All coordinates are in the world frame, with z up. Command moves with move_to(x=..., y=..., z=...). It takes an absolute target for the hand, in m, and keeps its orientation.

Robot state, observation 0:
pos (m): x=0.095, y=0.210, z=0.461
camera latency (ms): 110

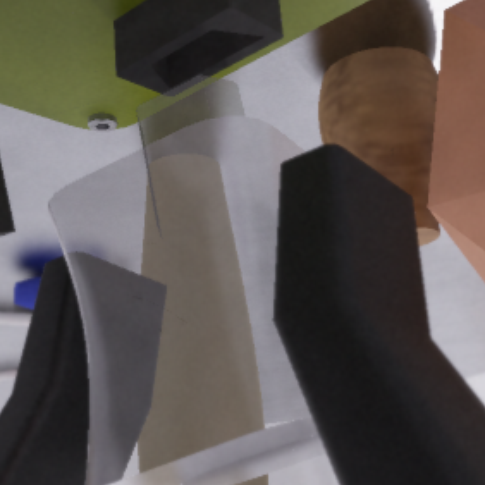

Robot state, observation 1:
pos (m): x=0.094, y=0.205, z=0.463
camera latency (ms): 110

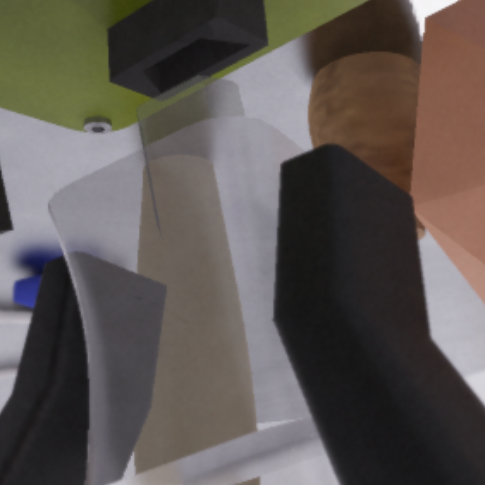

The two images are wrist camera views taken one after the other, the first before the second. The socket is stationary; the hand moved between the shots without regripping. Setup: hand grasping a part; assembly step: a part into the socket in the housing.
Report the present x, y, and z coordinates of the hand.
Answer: x=0.094, y=0.205, z=0.463

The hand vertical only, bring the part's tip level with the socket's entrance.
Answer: move_to(x=0.094, y=0.205, z=0.458)

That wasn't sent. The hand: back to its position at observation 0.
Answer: move_to(x=0.095, y=0.210, z=0.461)
